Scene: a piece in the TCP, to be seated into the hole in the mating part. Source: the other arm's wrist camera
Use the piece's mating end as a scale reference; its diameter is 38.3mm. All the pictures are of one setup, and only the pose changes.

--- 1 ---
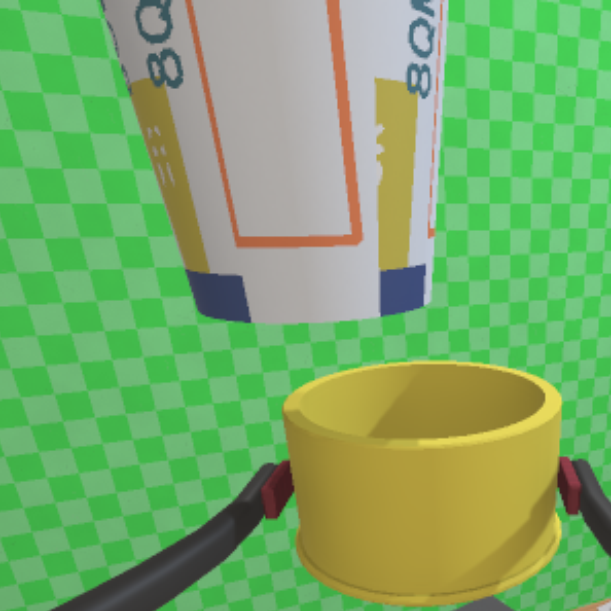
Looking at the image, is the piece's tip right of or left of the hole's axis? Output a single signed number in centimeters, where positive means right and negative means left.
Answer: -1.8

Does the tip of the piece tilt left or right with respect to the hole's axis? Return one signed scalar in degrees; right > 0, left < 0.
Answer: 0
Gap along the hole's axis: 1.9 cm

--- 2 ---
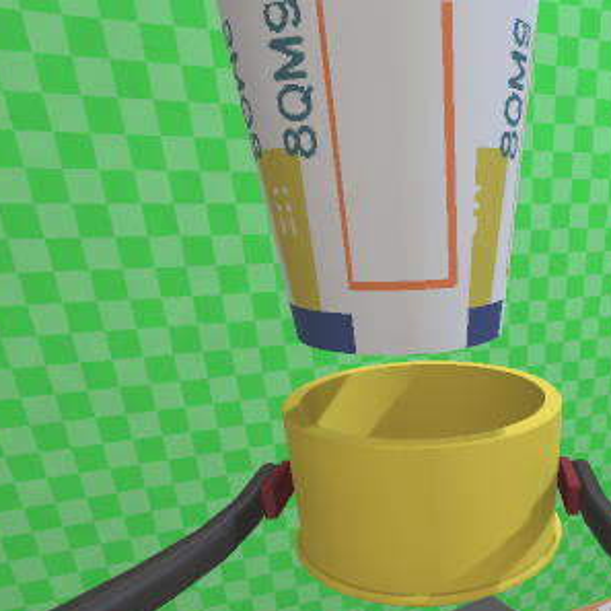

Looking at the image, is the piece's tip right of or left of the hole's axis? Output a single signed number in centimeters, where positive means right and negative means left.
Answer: -0.4

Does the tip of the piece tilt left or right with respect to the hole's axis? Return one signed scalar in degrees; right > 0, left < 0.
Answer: 0
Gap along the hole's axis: 1.2 cm

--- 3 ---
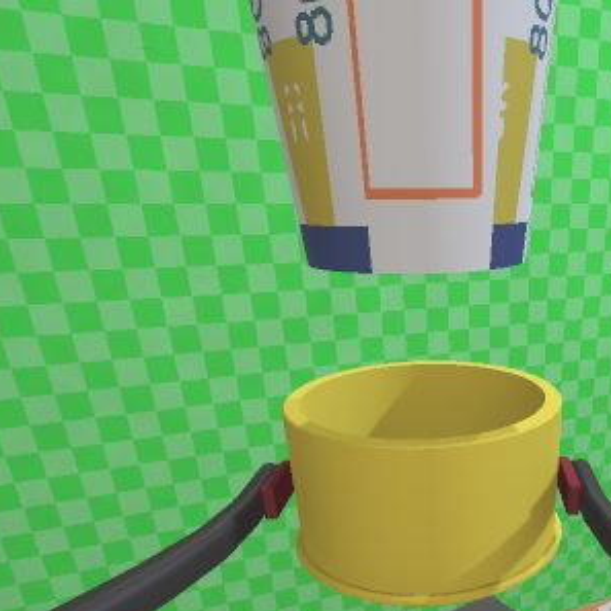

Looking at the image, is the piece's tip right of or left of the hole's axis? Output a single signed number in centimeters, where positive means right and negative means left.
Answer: 0.0

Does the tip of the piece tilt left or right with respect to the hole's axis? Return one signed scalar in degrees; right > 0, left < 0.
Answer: 0
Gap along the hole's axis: 2.5 cm
